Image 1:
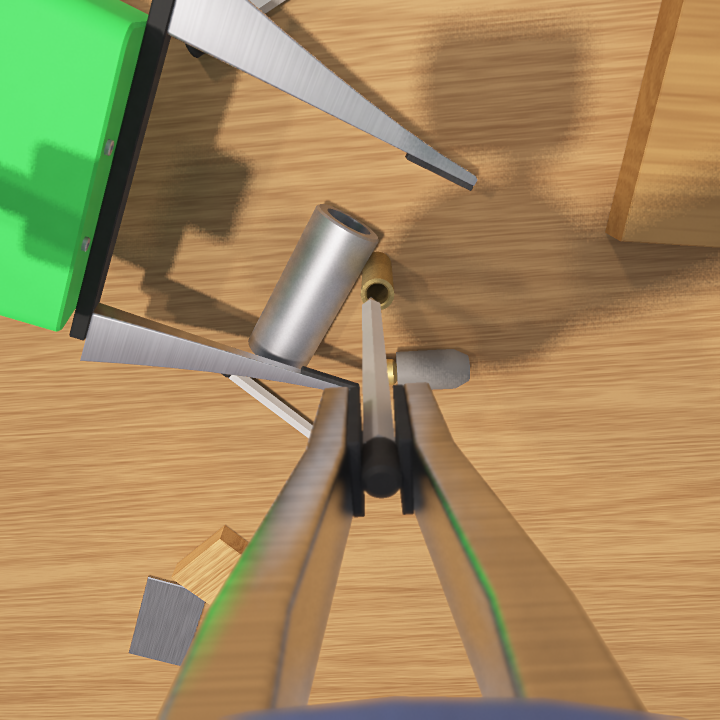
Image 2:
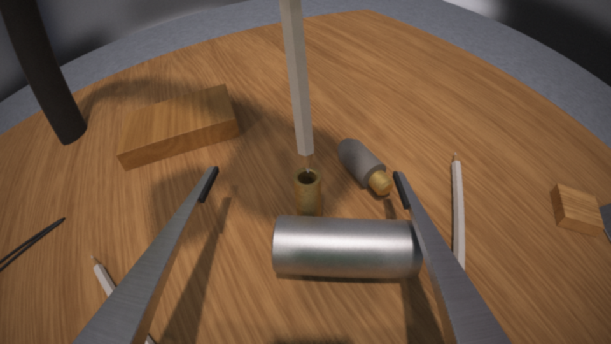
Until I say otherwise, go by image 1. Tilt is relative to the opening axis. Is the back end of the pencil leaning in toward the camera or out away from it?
toward
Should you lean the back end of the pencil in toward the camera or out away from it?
away
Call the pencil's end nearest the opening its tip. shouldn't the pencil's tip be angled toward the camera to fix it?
yes
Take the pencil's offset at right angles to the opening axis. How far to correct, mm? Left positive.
-2.6 mm
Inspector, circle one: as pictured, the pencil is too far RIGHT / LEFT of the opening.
Left
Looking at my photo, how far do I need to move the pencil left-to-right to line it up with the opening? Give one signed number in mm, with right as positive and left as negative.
+2.6 mm
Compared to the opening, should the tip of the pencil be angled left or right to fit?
Right.
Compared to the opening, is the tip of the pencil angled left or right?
Left.
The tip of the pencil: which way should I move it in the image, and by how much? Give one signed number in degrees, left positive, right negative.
-1.5°
